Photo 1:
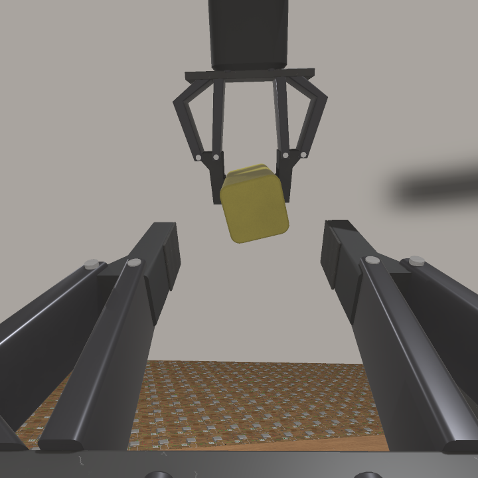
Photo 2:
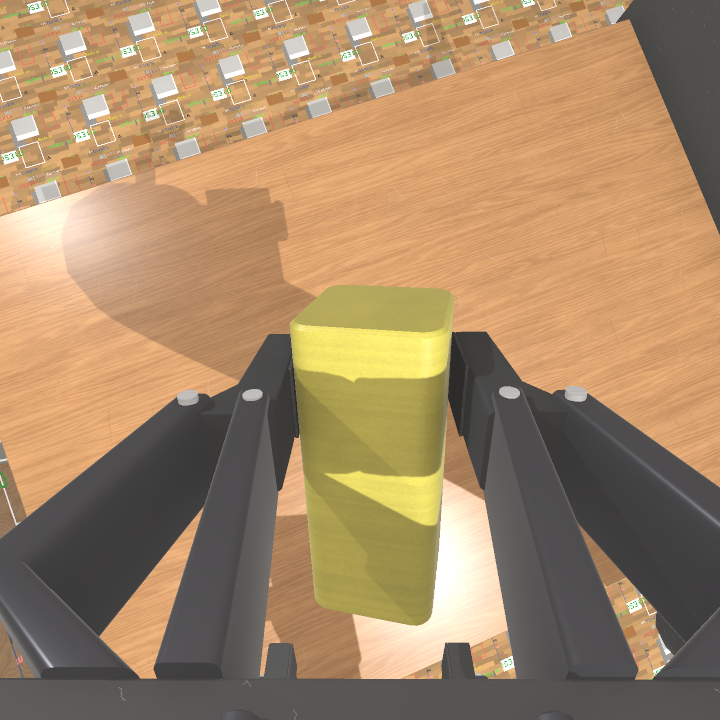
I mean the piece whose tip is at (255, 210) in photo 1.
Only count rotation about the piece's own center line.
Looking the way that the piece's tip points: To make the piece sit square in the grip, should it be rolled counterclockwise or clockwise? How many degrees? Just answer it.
Counterclockwise, 13 degrees
